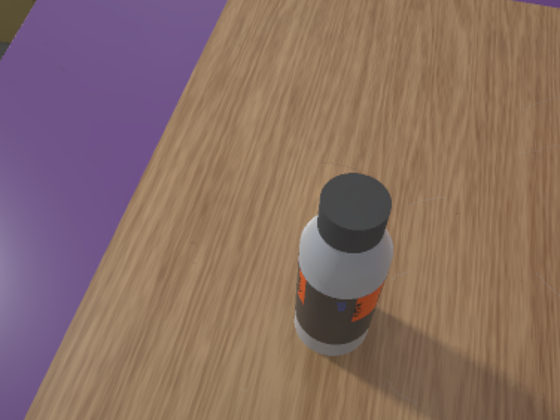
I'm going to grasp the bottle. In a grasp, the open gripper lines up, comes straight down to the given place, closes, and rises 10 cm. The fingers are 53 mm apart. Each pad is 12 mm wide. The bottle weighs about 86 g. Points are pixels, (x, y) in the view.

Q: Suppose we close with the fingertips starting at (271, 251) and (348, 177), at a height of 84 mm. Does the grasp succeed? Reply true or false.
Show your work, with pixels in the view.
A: Way in: clear.
The fingers overlap it by 24 mm from their tips.
They meet a corner or a slope.
That's too steep for friction to hold.
Answer: false
